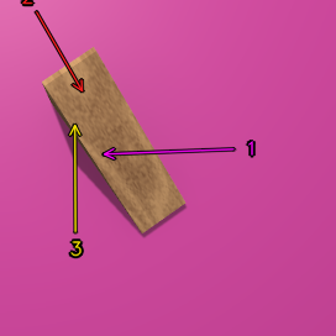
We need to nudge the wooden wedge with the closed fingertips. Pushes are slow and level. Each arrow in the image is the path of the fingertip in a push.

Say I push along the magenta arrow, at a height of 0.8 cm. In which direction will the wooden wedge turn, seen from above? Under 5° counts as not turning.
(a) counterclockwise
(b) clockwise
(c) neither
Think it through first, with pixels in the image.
The push goes from (233, 149) to (104, 154).
In the image, it goes mostly left.
The center of mass is at (104, 129).
The push's line passes below the center of mass.
Pushing left, below the center of mass, turns it clockwise.
Answer: b
